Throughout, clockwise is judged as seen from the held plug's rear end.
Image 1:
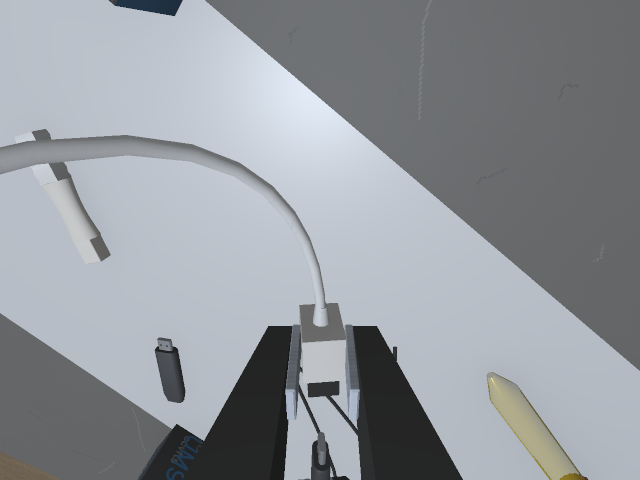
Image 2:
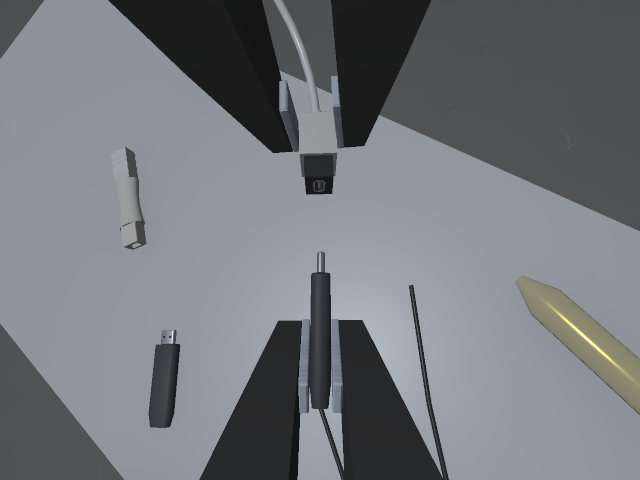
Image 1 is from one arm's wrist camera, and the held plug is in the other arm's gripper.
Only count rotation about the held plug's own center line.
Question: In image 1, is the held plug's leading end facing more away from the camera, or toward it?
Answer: Toward
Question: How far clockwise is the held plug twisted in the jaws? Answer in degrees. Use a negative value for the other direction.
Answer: 0
